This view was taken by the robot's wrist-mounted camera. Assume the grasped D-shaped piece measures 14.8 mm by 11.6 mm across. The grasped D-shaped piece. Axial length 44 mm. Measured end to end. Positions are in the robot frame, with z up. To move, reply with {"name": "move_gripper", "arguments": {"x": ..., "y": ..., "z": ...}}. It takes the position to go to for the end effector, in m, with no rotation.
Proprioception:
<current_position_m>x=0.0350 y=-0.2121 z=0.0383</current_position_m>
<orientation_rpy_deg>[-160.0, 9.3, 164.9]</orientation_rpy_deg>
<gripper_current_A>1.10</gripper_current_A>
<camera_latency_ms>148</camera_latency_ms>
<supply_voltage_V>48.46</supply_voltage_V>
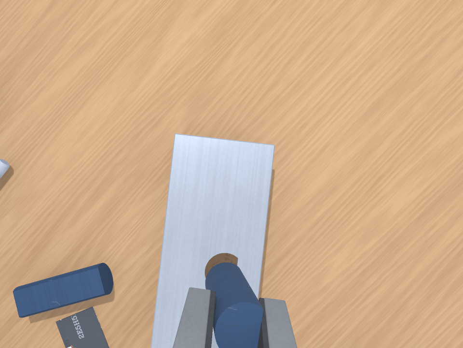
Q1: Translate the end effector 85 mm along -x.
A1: {"name": "move_gripper", "arguments": {"x": -0.0500, "y": -0.2121, "z": 0.0383}}
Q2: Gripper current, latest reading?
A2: 1.10 A
